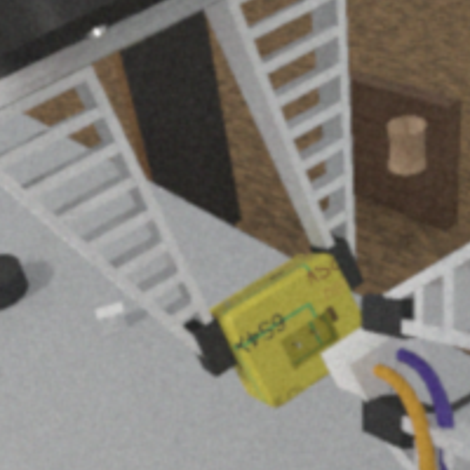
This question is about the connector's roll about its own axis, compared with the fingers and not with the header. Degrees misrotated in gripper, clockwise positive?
-29°
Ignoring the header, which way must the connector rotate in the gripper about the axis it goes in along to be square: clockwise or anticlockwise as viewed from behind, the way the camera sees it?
clockwise
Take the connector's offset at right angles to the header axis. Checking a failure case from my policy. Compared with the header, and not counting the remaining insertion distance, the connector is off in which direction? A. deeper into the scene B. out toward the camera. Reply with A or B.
B
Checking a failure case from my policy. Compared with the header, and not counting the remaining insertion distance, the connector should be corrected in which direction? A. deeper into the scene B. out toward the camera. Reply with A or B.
A
